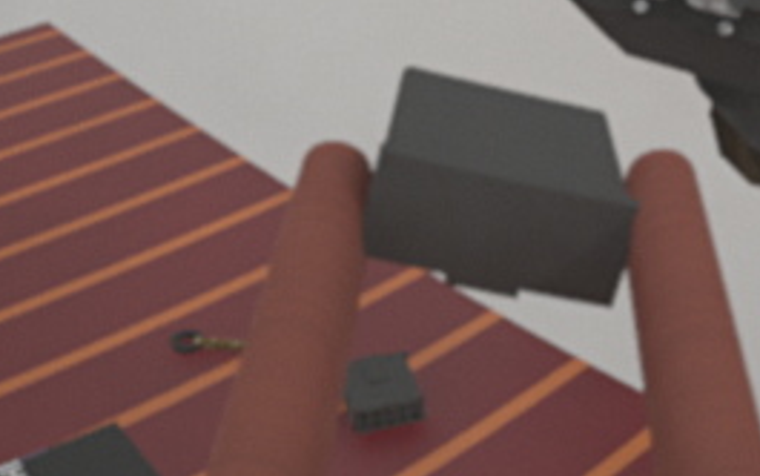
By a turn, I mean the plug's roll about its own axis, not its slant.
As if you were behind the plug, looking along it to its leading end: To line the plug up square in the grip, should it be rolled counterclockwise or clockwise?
counterclockwise
